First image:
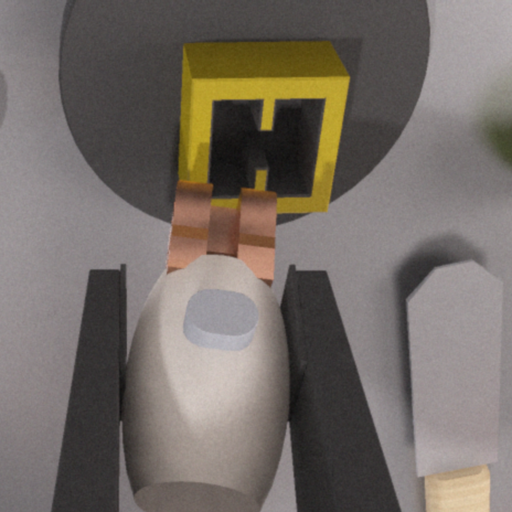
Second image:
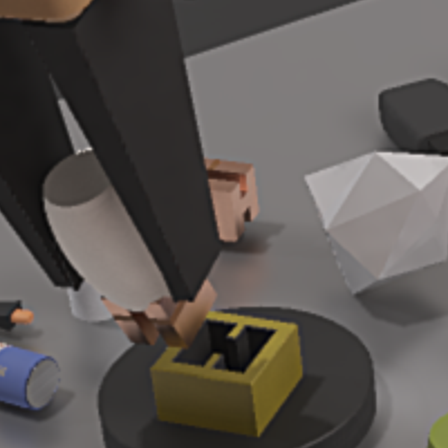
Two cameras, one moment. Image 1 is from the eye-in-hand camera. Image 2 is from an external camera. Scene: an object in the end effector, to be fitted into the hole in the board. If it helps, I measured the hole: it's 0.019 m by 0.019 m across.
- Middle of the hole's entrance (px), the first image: (263, 150)
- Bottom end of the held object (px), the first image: (220, 215)
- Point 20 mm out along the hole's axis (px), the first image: (283, 209)
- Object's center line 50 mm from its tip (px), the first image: (198, 483)
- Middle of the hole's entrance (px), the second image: (224, 345)
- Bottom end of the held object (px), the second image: (175, 320)
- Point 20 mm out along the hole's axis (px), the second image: (215, 279)
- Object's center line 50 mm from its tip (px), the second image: (86, 187)
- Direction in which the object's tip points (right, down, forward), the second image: [0.22, 0.66, 0.72]
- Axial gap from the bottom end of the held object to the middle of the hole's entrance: 10.6 mm
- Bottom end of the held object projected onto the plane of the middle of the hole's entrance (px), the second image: (180, 355)
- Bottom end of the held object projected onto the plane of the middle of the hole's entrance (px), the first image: (213, 184)
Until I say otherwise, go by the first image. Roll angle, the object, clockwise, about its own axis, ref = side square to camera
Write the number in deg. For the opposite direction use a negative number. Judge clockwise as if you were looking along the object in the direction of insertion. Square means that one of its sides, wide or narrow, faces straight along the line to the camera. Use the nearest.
5.1
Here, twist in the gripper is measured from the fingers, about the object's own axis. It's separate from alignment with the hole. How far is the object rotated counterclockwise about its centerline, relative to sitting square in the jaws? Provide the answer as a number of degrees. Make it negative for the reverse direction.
-3.1
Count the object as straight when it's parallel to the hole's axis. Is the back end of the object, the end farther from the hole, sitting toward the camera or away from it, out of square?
Away from it
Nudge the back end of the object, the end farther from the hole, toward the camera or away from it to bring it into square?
Toward the camera
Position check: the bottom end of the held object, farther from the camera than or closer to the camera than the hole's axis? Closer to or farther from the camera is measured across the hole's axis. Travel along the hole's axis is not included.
Farther
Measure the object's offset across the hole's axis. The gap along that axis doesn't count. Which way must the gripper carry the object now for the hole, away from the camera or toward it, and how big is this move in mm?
Toward the camera, 3.8 mm.
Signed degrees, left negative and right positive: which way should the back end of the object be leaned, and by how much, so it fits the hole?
+14.5°
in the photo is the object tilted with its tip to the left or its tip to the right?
right
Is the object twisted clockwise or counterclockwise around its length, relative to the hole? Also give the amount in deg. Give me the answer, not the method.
Clockwise, 3.8°
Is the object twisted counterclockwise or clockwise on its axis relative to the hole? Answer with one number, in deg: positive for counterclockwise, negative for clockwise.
-3.8
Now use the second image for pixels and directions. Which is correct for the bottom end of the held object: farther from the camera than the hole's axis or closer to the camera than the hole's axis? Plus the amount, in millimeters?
Closer, 1.5 mm
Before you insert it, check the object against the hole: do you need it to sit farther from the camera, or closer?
Farther
